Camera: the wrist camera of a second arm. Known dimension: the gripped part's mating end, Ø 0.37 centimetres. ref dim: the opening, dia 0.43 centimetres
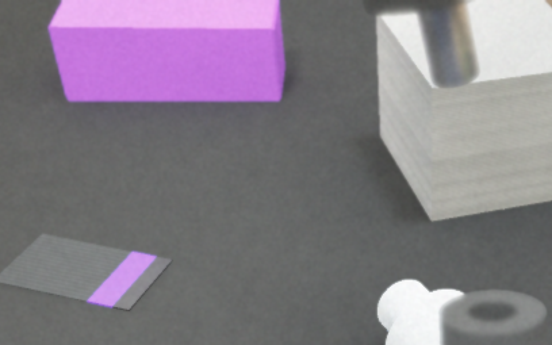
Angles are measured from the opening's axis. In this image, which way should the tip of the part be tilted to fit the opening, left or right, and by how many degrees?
Left, 10 degrees

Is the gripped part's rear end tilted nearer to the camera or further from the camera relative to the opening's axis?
Nearer

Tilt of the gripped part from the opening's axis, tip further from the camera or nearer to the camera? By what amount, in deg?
10° further
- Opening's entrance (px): (492, 311)
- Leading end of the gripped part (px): (456, 77)
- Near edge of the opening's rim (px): (492, 321)
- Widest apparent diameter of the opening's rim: 49 px
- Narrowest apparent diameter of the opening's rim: 20 px
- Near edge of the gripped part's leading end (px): (456, 86)
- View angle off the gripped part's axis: 69°
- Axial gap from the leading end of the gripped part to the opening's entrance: 19.6 mm
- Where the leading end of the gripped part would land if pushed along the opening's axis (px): (463, 313)
